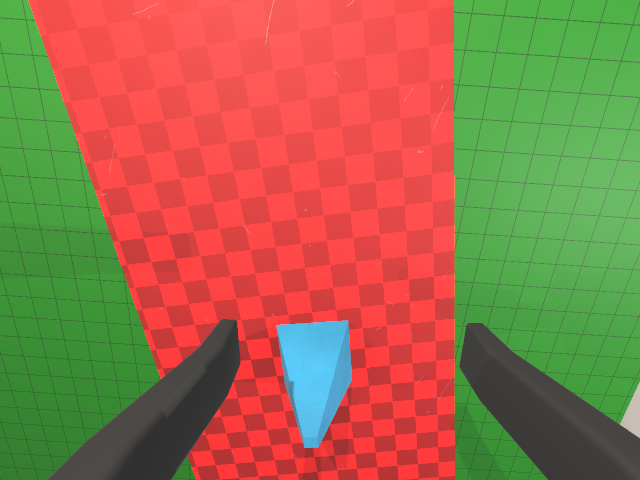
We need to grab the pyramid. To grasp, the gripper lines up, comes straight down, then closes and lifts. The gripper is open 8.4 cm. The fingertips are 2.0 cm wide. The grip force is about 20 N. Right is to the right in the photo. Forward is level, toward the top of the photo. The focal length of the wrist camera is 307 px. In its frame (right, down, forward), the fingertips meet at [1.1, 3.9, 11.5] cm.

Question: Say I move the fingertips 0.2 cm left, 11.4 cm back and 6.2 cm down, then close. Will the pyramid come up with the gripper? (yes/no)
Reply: no

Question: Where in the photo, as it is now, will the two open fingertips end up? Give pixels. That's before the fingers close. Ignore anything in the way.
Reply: [273, 429] and [397, 431]

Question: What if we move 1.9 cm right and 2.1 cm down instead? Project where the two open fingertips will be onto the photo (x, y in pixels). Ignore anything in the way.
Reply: [295, 313] and [486, 316]

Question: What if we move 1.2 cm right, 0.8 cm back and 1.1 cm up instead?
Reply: [265, 382] and [506, 387]

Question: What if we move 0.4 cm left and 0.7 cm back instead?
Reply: [229, 357] and [448, 361]
